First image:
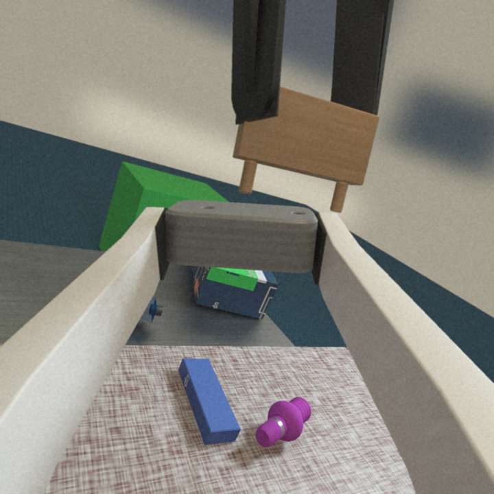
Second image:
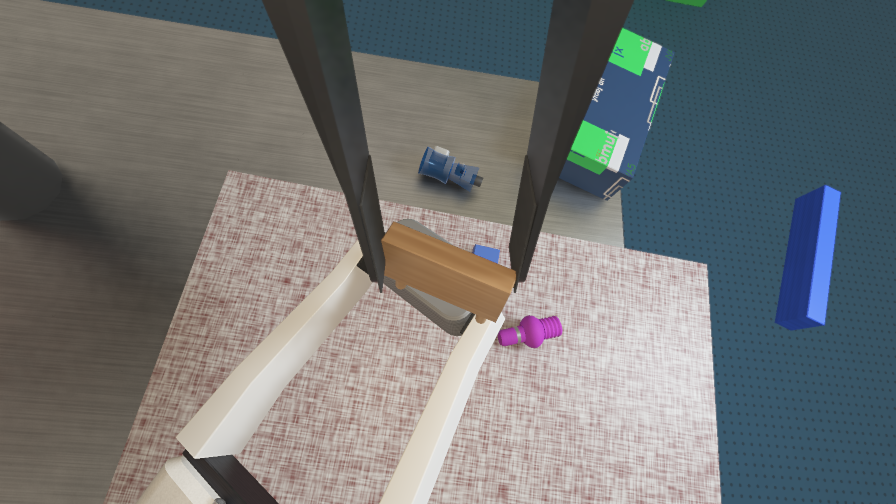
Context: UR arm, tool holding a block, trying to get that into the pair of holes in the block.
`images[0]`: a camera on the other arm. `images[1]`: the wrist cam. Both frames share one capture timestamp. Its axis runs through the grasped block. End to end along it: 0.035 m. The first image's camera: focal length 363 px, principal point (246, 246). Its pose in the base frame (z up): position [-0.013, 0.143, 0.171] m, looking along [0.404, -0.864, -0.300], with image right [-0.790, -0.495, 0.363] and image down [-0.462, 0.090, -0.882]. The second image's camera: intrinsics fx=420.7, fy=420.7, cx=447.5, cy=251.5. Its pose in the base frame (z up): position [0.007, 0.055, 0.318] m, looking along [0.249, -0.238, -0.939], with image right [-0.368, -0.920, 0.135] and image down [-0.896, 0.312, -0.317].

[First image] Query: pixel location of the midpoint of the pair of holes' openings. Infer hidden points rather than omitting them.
(252, 210)
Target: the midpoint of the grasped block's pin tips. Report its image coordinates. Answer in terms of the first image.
(291, 203)
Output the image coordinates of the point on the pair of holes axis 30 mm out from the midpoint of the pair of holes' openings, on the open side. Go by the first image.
(257, 128)
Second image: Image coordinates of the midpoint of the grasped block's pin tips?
(440, 301)
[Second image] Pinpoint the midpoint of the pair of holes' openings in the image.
(433, 271)
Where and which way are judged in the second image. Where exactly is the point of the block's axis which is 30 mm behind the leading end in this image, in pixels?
(448, 263)
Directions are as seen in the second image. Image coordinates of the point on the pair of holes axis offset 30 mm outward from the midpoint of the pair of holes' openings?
(423, 232)
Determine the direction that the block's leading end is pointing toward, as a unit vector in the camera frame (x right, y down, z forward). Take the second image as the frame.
[-0.11, 0.54, 0.83]
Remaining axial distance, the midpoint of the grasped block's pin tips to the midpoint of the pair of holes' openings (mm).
5.4 mm
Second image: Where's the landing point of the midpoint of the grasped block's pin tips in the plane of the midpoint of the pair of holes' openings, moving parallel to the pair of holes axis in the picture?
(441, 307)
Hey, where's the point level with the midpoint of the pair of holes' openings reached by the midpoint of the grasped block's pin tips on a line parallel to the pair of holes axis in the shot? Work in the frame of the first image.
(290, 218)
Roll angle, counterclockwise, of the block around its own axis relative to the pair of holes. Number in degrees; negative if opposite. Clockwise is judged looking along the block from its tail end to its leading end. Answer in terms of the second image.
17.6
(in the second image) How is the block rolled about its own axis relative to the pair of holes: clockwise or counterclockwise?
Counterclockwise
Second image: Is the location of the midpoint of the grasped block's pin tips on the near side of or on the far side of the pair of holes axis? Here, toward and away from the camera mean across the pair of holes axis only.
Near side
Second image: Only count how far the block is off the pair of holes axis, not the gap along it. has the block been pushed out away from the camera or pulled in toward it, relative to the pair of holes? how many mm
pulled in toward the camera, 17.6 mm
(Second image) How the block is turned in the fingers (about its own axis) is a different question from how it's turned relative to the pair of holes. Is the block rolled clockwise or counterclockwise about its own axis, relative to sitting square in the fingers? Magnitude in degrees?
Clockwise, 22.6°
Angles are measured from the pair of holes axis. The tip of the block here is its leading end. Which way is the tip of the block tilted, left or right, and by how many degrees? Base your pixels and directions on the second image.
Left, 11.8 degrees
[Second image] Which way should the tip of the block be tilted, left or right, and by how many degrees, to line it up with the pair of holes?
Right, 11.8 degrees
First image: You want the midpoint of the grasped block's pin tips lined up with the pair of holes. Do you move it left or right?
Left
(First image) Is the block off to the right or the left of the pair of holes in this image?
The right
